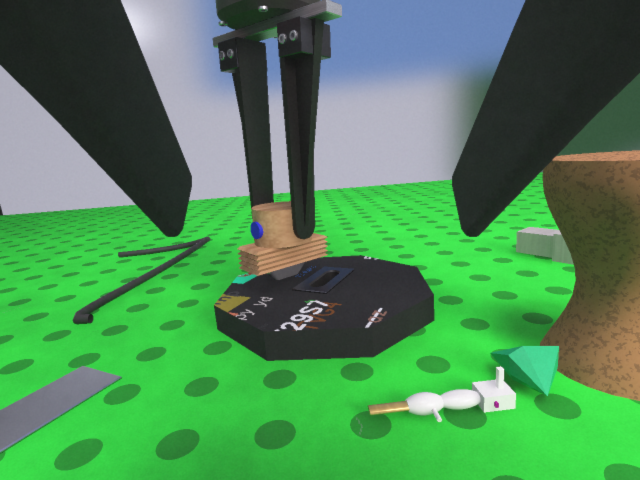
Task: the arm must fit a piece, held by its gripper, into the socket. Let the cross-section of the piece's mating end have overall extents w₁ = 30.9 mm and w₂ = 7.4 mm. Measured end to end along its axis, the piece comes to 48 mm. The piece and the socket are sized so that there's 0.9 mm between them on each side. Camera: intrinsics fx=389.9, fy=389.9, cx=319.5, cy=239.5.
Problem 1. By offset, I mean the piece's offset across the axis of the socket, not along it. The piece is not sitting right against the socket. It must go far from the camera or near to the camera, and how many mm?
Near to the camera, by 5 mm.

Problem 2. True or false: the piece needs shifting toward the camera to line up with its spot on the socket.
True

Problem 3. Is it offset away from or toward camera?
Away

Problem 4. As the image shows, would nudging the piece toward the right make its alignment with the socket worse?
No

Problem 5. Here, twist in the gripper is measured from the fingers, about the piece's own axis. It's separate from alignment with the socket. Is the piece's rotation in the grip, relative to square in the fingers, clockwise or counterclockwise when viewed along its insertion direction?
Clockwise

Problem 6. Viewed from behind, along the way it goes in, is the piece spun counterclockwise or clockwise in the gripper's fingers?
clockwise

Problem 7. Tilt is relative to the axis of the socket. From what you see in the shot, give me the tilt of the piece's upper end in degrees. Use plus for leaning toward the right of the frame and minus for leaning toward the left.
1.7°

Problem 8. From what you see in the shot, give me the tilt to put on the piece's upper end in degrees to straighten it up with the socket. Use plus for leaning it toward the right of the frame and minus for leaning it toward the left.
-1.7°

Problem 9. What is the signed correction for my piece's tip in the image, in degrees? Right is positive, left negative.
1.7°

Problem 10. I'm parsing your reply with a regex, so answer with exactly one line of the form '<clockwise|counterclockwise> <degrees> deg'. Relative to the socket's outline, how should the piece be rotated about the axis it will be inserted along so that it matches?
counterclockwise 22.5 deg

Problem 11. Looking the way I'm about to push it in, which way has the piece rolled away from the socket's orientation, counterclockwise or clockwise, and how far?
Clockwise, 22.5°.
